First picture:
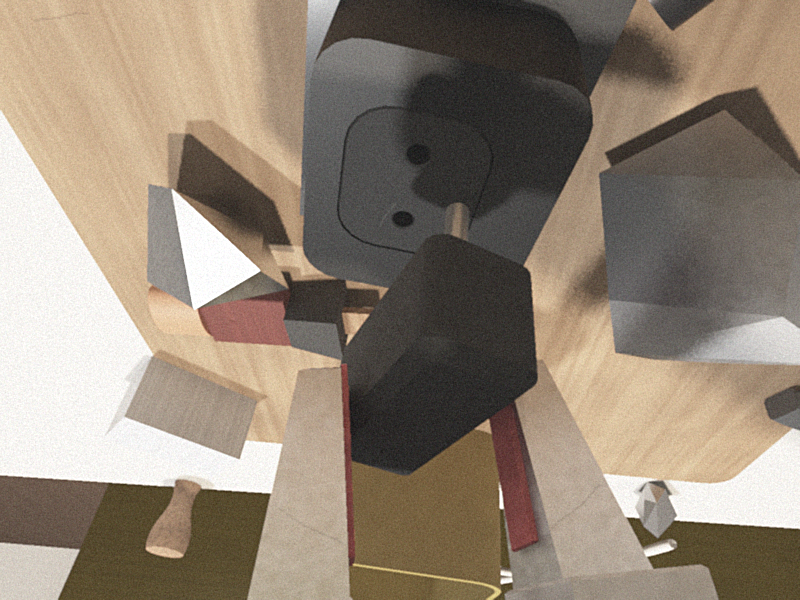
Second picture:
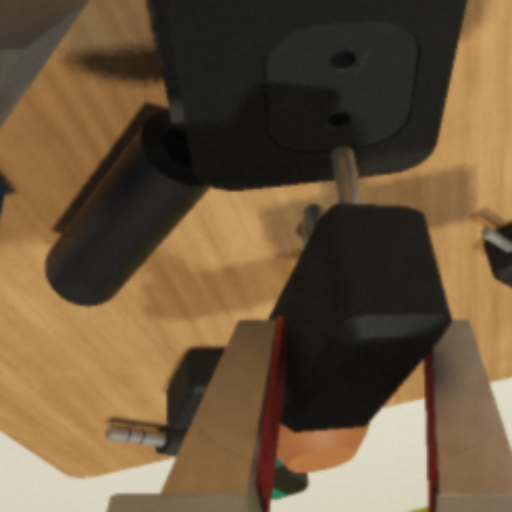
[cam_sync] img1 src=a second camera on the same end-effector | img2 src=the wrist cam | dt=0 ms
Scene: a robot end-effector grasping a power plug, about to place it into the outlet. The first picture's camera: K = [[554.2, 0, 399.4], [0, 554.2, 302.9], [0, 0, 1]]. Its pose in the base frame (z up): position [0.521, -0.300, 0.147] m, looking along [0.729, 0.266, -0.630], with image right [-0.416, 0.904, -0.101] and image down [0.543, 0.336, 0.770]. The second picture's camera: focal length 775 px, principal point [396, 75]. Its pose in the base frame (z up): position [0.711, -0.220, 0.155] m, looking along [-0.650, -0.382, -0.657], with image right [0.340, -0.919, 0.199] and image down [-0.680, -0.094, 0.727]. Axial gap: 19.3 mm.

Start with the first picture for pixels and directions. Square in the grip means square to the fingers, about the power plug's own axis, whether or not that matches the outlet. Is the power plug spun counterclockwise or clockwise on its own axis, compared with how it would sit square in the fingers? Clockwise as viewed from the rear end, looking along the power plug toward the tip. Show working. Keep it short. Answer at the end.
Across its tip, its midline runs from [424, 237] to [442, 245]
Square in the fingers, that would run from [423, 240] to [444, 242]
So it's rolled about 21° clockwise
=> Clockwise

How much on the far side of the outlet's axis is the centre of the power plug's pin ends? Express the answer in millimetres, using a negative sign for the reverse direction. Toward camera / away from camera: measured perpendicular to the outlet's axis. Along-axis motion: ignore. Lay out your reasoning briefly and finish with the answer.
The first picture: tip at [433, 241], outlet at [410, 189]
The second picture: tip at [326, 181], outlet at [341, 92]
Let g be the gap along the axis, d the offset away from the first picture's camera, and s the offset to the right in the first picture
s ≈ 6.2 mm
In the first picture it looks 9.4 mm out along the axis: 0.63 g + 0.77 d - 0.03 s = 9.4
In the second picture it looks 16.7 mm out along the axis: 0.76 g - 0.65 d - 0.04 s = 16.7
Solving: g = 19.4 mm, d = -3.4 mm
=> -3.4

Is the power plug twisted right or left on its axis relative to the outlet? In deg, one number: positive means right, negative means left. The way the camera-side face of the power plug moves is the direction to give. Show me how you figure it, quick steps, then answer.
Across its tip, its midline runs from [424, 237] to [442, 245]
Matched to the outlet, that would run from [423, 239] to [443, 243]
So it's rolled about 16° right
=> +16

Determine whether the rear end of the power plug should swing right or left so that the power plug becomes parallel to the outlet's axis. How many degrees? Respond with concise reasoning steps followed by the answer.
Tip at [433, 241]
30 mm back along its center line: [422, 367]
If it were straight, that would be at [422, 367]
The difference has a component of 0.0 px left
At about 6.0 px/mm, that's 0.0 / 6.0 = 0.0 mm
Its rear end leans asin(0.0 / 30) = 0° that way
=> 0°

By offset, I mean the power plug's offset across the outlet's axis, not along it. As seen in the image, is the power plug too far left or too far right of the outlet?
Too far right
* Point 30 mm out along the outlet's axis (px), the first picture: [396, 288]
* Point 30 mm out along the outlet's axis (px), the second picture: [366, 211]
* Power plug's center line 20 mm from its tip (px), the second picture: [342, 271]
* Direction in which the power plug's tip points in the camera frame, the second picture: [-0.20, -0.73, 0.66]
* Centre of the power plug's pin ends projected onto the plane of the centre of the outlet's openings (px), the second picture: [314, 107]
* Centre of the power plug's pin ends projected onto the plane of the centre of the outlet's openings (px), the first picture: [439, 180]
